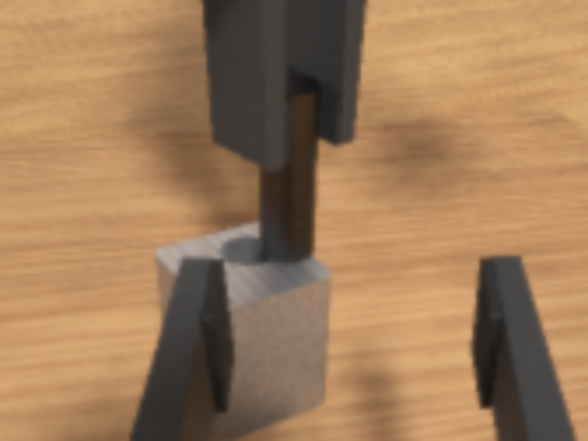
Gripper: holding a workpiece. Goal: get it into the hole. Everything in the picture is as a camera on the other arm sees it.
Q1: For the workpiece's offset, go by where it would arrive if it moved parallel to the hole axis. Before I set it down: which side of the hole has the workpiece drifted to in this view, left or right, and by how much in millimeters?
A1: Right, 10.9 millimeters
